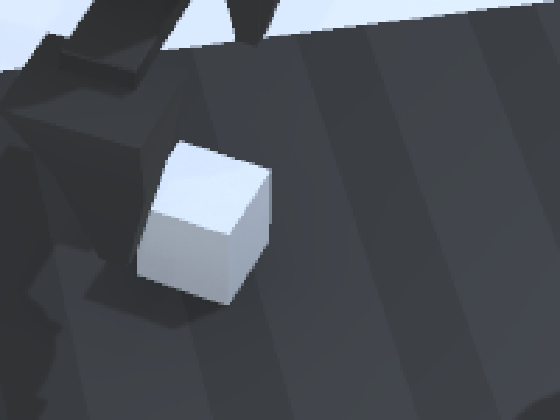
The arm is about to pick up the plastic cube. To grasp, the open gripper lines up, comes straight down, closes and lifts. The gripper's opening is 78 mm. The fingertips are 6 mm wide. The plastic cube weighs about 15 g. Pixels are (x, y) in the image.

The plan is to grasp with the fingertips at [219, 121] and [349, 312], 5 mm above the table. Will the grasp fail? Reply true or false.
true
